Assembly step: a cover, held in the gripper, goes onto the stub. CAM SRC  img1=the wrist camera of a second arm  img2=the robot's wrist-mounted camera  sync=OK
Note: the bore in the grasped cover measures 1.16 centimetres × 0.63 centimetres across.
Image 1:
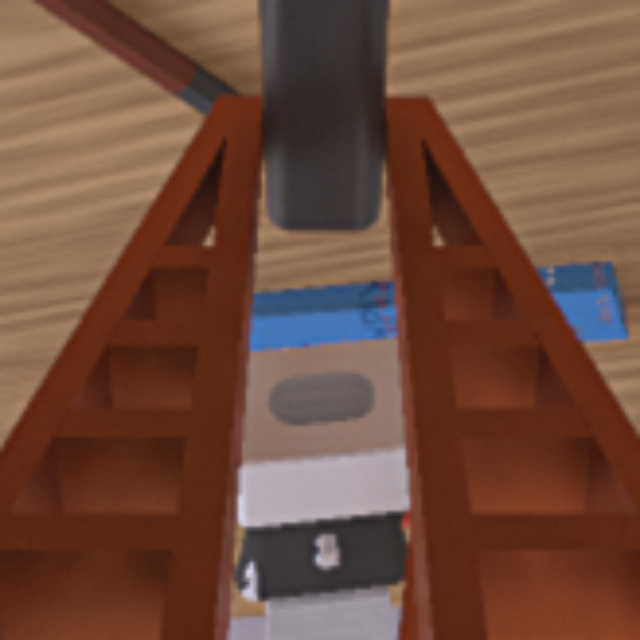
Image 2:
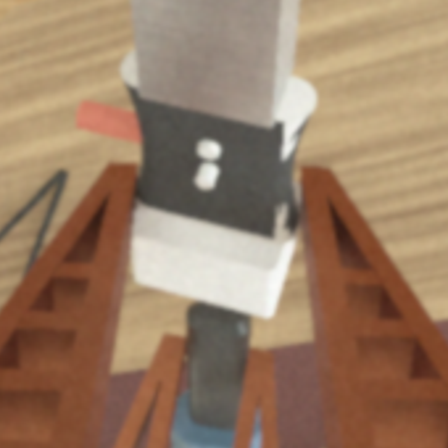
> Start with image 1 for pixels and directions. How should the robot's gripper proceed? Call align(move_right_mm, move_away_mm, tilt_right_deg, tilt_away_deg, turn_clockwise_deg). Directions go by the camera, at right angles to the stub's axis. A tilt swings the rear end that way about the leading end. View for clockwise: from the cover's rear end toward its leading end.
align(0.2, 4.3, 0, 0, -7)
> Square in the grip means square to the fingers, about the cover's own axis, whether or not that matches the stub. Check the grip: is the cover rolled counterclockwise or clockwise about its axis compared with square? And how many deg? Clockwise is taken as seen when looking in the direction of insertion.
16° clockwise
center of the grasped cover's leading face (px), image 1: (322, 398)
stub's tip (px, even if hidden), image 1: (323, 219)
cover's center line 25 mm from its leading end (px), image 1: (323, 522)
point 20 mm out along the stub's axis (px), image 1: (323, 345)
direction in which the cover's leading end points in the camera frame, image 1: [-0.01, -0.73, -0.68]
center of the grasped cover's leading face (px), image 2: (216, 258)
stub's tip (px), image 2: (218, 313)
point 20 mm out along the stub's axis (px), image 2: (220, 246)
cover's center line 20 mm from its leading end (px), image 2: (216, 170)
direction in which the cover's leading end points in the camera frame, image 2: [0.00, 0.61, 0.80]
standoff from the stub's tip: 23.4 mm
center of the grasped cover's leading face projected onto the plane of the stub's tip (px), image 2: (215, 336)
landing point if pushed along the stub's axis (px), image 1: (322, 253)
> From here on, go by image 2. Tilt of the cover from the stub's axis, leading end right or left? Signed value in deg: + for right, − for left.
0
